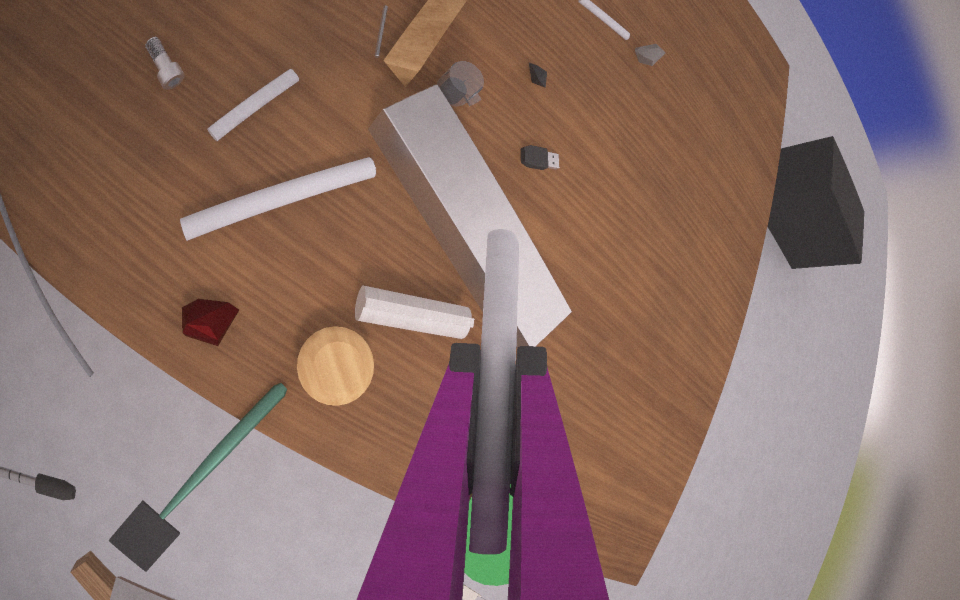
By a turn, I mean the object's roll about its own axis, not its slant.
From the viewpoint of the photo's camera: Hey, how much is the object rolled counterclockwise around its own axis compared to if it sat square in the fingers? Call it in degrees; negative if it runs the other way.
+13.6
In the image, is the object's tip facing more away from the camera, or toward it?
Away
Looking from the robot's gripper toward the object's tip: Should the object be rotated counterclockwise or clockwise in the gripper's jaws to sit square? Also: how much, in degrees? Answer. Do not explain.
Clockwise, 13.6°
